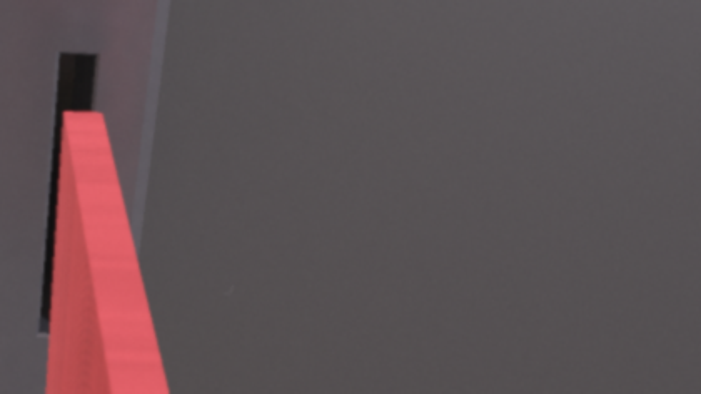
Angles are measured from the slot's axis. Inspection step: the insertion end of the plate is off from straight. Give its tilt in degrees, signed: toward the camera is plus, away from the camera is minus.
-7°

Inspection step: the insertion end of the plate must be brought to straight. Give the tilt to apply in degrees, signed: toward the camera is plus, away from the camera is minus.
7°

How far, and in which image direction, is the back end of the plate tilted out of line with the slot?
3° to the right

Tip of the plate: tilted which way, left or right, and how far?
3° to the left

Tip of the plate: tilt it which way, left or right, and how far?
3° to the right
